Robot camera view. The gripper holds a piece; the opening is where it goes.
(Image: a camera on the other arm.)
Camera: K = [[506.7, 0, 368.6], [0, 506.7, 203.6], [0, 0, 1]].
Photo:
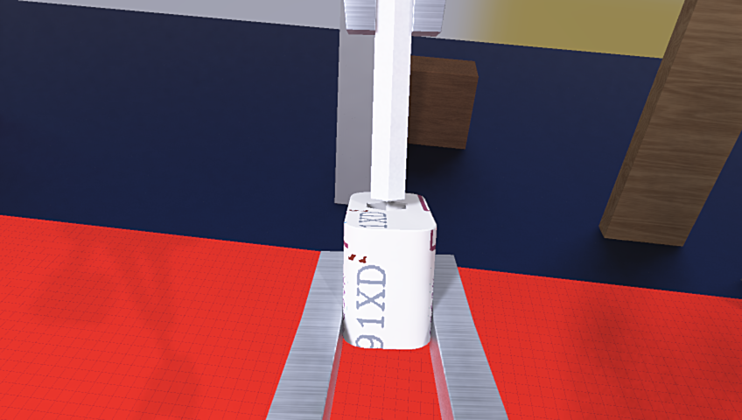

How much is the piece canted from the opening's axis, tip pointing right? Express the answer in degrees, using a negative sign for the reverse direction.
0.0

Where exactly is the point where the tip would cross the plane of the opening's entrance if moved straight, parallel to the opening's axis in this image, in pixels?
(387, 205)

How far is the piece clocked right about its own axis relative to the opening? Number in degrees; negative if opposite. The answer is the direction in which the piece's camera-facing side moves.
0.0

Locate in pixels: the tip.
(387, 198)

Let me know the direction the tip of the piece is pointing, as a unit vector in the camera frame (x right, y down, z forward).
[-0.03, 0.98, 0.22]

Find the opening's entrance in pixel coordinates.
(387, 205)

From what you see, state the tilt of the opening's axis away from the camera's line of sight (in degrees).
77.5°

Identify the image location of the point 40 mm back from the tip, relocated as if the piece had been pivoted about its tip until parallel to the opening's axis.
(393, 8)
